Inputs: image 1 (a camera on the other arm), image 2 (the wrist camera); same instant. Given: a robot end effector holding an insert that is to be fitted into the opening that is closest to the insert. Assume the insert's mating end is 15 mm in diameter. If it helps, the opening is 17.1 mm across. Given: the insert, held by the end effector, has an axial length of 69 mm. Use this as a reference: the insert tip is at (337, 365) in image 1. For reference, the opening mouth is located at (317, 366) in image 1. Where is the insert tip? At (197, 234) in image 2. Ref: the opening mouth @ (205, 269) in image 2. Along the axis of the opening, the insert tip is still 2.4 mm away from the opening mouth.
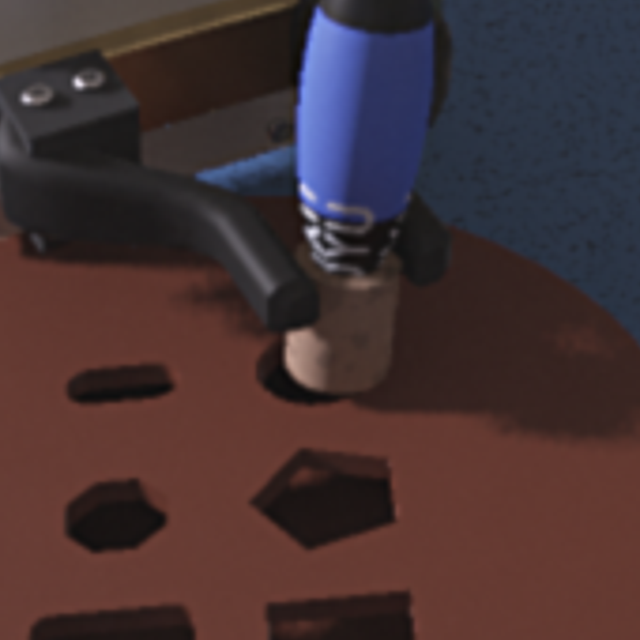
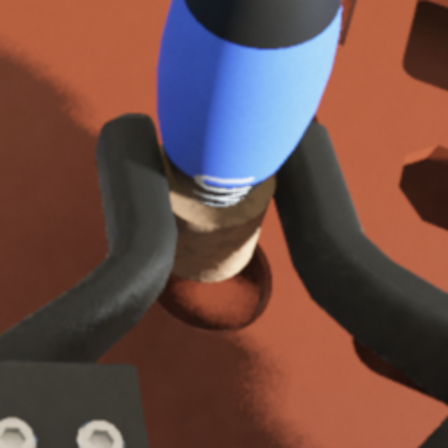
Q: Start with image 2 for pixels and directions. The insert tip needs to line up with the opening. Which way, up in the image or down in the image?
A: Down
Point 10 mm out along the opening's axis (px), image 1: (313, 311)
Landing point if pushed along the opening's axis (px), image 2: (192, 241)
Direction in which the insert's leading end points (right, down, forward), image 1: [-0.17, 0.79, 0.59]
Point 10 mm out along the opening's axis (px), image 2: (226, 239)
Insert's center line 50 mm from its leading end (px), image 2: (252, 19)

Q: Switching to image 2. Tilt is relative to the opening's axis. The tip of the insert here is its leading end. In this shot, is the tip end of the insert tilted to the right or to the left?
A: It's tilted to the right.
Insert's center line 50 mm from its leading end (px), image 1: (371, 47)
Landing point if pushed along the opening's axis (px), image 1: (338, 378)
